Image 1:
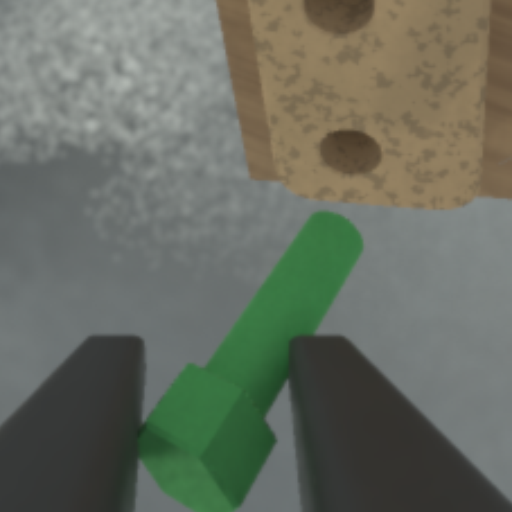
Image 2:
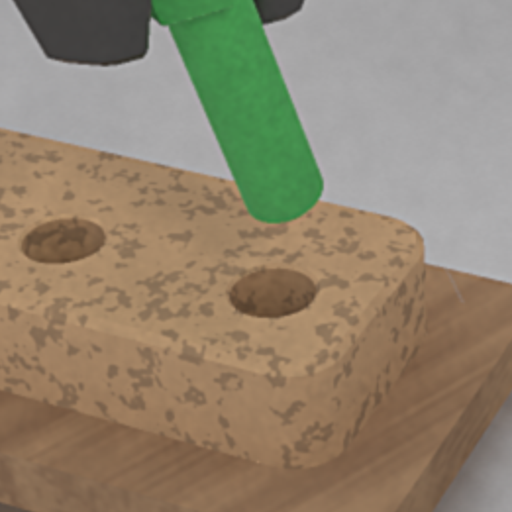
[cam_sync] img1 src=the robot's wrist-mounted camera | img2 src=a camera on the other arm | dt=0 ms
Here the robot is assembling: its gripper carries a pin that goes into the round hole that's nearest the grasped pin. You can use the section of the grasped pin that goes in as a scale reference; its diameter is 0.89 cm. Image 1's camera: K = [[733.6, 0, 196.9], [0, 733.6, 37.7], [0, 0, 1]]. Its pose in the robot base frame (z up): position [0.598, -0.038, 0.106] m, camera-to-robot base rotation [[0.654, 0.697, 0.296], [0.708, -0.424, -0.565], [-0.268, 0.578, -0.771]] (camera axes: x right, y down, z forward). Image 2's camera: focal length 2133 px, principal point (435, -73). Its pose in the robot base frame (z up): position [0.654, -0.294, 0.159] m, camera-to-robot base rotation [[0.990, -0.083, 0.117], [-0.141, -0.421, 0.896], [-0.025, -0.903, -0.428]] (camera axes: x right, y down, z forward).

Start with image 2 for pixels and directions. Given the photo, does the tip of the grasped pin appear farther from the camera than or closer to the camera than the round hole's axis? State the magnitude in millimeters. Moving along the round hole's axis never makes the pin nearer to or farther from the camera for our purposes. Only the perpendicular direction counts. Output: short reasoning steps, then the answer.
Image 2: leading end at (287, 201), round hole at (272, 290)
Image 1: leading end at (338, 229), round hole at (350, 154)
Let g be the gap along the axis, d the offset away from image 2's camera, and s the offset to the right in image 2
s ≈ 2.3 mm
In image 2 it looks 9.4 mm out along the axis: 0.82 g + 0.57 d = 9.4
In image 1 it looks 11.2 mm out along the axis: 0.7 g - 0.45 d + 0.55 s = 11.2
Solving: g = 12.9 mm, d = -2.0 mm
=> 2.0 mm closer
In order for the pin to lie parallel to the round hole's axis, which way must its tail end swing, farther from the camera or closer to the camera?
Farther
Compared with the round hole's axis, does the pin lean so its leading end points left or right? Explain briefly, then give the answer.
Leading end at (287, 201)
20 mm back along its center line: (233, 68)
If it were straight, that would be at (277, 39)
The difference has a component of 45.9 px left
At about 9.64 px/mm, that's 45.9 / 9.64 = 4.8 mm
Its tail end leans asin(4.8 / 20) = 14° that way, so its leading end points right
=> Right
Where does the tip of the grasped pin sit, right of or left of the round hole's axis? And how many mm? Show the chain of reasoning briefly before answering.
Leading end at (287, 201), round hole at (272, 290)
Gap along the axis ≈ 12.8 mm
Pushed straight in, it lands at (294, 298)
Its miss has a component of 20.7 px right
Scale that way ≈ 8.97 px/mm
Offset = 20.7 / 8.97 = 2.3 mm
=> 2.3 mm right
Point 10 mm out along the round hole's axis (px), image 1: (343, 201)
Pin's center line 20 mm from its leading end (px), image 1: (273, 330)
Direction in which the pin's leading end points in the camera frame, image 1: [0.55, -0.46, 0.70]
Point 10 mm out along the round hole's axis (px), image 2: (267, 214)
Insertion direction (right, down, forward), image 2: [0.02, 0.90, 0.43]
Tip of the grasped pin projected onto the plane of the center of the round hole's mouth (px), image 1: (348, 167)
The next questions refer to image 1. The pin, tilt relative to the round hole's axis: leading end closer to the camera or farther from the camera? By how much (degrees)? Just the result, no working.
4 degrees farther
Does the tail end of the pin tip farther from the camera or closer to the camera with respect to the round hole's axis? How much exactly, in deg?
4 degrees closer
